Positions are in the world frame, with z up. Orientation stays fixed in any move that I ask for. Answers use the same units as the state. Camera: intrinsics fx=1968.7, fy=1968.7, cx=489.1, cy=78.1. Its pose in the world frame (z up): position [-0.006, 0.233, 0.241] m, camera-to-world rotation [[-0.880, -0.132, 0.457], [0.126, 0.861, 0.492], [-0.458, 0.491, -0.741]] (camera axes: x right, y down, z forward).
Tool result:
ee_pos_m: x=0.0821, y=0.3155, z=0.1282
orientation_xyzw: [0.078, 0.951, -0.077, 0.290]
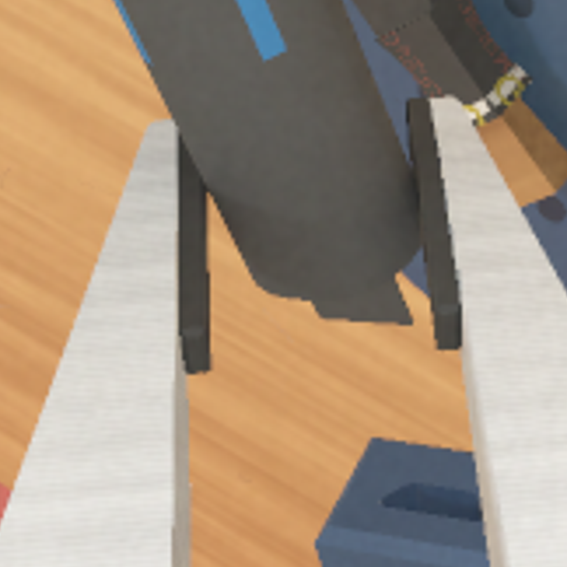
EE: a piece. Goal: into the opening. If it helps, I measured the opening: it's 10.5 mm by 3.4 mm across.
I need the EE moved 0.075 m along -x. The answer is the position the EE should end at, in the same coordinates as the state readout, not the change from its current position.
x=0.0071, y=0.3155, z=0.1282
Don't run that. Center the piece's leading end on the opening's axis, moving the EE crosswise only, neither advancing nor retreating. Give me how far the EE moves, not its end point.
x=-0.0015, y=0.0000, z=0.0000
